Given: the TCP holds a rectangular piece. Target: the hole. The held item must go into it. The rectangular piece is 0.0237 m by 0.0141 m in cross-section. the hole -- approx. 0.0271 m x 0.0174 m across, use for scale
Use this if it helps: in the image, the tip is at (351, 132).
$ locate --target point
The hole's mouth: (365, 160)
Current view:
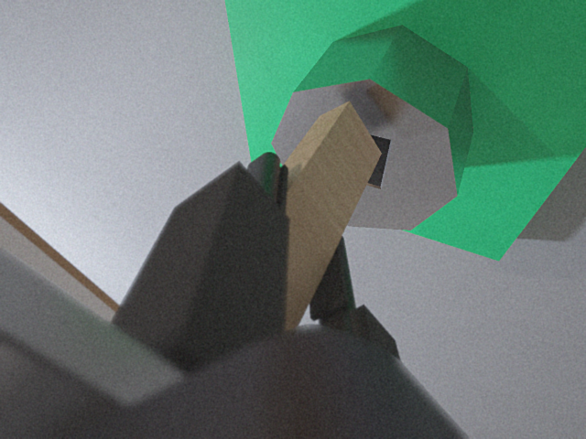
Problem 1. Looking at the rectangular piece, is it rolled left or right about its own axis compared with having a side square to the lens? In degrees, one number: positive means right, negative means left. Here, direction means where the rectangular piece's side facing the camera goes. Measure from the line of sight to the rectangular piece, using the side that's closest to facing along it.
31
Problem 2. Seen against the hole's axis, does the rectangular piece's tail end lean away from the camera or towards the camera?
towards
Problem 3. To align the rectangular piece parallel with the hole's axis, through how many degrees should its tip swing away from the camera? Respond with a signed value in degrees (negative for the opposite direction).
-4
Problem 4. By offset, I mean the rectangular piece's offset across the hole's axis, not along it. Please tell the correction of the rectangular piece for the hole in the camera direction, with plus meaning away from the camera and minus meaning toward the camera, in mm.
+18 mm
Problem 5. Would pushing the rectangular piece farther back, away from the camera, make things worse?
No
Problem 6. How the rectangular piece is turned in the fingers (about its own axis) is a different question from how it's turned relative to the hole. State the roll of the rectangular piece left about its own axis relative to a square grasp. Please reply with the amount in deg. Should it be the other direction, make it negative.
0
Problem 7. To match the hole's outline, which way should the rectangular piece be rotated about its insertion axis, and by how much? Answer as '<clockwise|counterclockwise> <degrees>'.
clockwise 39
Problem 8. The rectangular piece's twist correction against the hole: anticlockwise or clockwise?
The twist correction is clockwise.
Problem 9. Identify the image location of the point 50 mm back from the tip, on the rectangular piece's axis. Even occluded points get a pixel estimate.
(298, 221)
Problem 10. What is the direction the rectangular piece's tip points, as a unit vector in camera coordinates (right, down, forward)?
[0.42, -0.67, 0.61]
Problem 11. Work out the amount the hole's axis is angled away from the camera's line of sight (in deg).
43 degrees
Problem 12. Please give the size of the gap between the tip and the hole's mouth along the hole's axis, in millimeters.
9 mm
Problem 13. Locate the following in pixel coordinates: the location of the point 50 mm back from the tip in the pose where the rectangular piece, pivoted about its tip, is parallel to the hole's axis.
(297, 228)
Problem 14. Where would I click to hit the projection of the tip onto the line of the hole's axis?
(358, 173)
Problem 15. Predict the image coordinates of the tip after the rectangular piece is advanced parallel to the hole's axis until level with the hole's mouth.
(358, 120)
